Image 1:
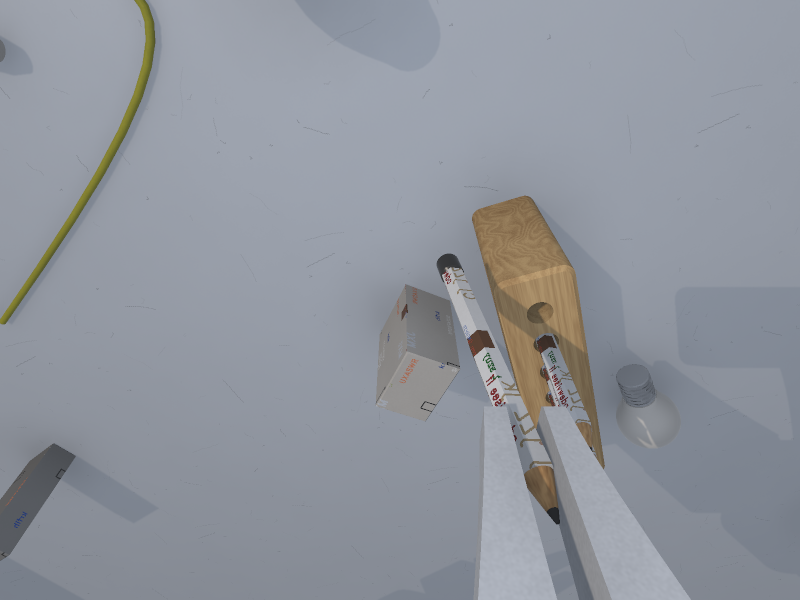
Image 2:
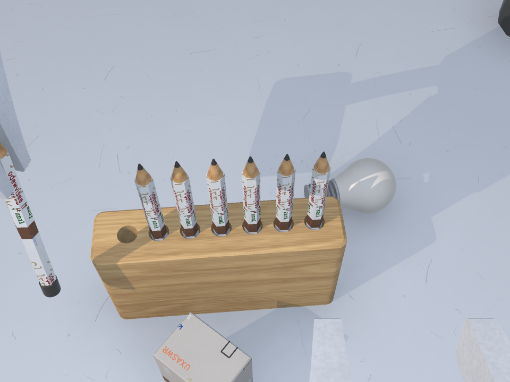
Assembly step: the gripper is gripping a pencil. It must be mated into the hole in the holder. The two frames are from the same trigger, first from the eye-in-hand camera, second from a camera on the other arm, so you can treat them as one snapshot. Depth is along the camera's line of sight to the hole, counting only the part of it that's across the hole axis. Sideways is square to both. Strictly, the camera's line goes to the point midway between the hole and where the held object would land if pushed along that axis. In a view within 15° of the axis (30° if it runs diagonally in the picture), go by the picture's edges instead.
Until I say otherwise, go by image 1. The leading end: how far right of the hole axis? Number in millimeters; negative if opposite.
-25.6
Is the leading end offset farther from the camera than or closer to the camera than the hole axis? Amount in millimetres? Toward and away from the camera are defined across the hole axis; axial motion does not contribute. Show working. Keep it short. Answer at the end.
Image 1: leading end at (446, 261), hole at (540, 313)
Image 2: leading end at (52, 291), hole at (127, 234)
Let g be the gap along the axis, d the offset away from image 1's camera, and s the offset to the right in image 1
s ≈ -25.6 mm
In image 1 it looks -27.2 mm out along the axis: 0.62 g + 0.78 d + 0.09 s = -27.2
In image 2 it looks -38.6 mm across the axis (right is positive): 0.95 d + 0.31 s = -38.6
Solving: g = 0.5 mm, d = -32.3 mm
Answer: closer, 32.3 mm
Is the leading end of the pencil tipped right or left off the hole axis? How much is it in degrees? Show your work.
Leading end at (446, 261)
50 mm back along its center line: (488, 359)
If it were straight, that would be at (462, 357)
The difference has a component of 23.5 px right
At about 3.93 px/mm, that's 23.5 / 3.93 = 6.0 mm
Its tail end leans asin(6.0 / 50) = 7° that way, so its leading end points left
Answer: left, 7°
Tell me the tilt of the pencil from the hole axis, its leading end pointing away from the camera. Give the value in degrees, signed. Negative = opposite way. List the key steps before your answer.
If it were straight, the pencil would be seen about 30° from end-on
It's seen about 33° from end-on
Its tail end leans 33 - 30 = 3° farther from the camera, so its leading end points closer to the camera
Answer: -3
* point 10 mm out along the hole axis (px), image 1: (546, 329)
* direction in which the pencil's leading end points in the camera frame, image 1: [-0.13, -0.56, 0.82]
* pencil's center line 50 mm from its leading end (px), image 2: (23, 219)
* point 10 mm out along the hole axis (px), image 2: (123, 223)
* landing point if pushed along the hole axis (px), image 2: (52, 291)
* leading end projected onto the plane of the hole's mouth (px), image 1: (446, 261)
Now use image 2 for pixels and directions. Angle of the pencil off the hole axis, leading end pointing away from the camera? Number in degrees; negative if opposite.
-5
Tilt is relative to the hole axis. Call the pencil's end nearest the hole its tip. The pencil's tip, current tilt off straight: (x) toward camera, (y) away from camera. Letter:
x
